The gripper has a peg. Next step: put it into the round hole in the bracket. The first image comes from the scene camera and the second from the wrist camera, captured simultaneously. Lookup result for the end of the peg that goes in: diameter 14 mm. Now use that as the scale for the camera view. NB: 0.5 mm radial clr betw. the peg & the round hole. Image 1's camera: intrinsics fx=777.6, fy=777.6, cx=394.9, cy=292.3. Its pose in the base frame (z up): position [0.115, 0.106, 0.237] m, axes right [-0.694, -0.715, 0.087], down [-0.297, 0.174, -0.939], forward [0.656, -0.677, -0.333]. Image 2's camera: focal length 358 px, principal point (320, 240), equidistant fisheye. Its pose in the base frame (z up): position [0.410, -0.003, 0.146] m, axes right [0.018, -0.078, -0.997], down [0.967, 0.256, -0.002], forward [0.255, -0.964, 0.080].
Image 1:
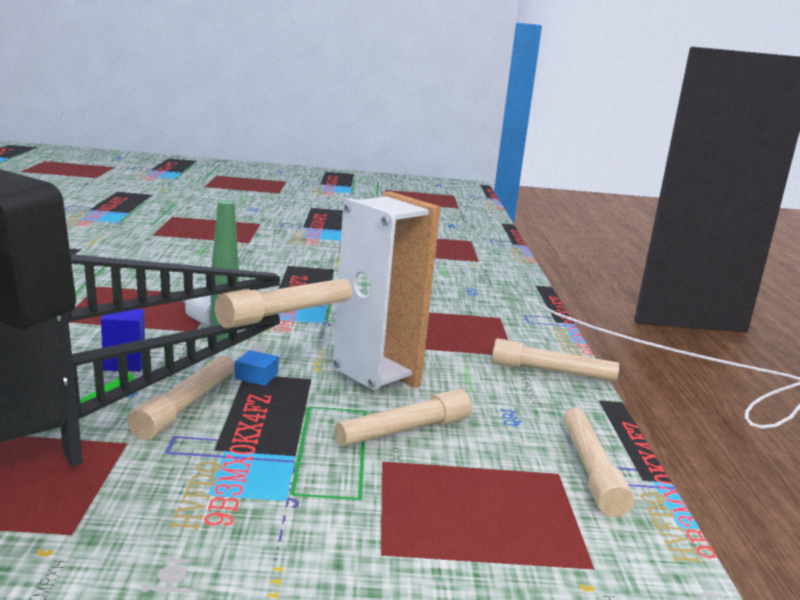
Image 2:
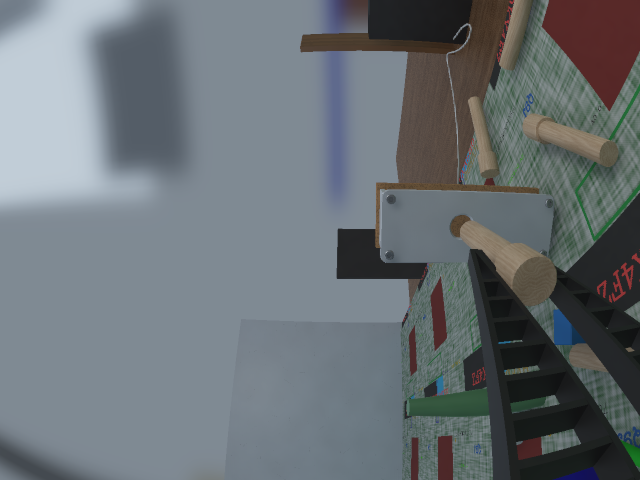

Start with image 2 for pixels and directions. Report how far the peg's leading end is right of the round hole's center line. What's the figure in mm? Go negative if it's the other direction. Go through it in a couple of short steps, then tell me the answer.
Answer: Tip at (471, 232), round hole at (462, 226)
Gap along the axis ≈ 14.9 mm
Pushed straight in, it lands at (463, 226)
Its miss has a component of 1.2 px right
Scale that way ≈ 1.48 px/mm
Offset = 1.2 / 1.48 = 0.8 mm
Answer: 0.8
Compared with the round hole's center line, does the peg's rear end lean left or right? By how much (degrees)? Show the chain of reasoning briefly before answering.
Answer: Tip at (471, 232)
50 mm back along its center line: (499, 253)
If it were straight, that would be at (504, 258)
The difference has a component of 5.7 px left
At about 1.91 px/mm, that's 5.7 / 1.91 = 3.0 mm
Its rear end leans asin(3.0 / 50) = 3° that way, so its tip points right
Answer: left, 3 degrees
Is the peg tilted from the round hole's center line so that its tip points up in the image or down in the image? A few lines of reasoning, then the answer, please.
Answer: Tip at (471, 232)
50 mm back along its center line: (499, 253)
If it were straight, that would be at (504, 258)
The difference has a component of 4.4 px up in the image
At about 2.11 px/mm, that's 4.4 / 2.11 = 2.1 mm
Its rear end leans asin(2.1 / 50) = 2° that way, so its tip points down in the image
Answer: down
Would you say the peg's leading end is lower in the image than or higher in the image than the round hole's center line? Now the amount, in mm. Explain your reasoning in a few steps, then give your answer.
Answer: Tip at (471, 232), round hole at (462, 226)
Gap along the axis ≈ 14.9 mm
Pushed straight in, it lands at (463, 226)
Its miss has a component of 0.2 px up in the image
Scale that way ≈ 1.57 px/mm
Offset = 0.2 / 1.57 = 0.1 mm
Answer: higher, 0.1 mm
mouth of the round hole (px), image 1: (362, 284)
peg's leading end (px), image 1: (344, 289)
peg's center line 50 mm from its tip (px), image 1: (281, 300)
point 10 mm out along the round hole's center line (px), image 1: (350, 287)
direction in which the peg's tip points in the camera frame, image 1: [0.68, -0.13, 0.72]
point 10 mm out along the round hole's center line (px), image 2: (467, 230)
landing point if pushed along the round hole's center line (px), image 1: (362, 285)
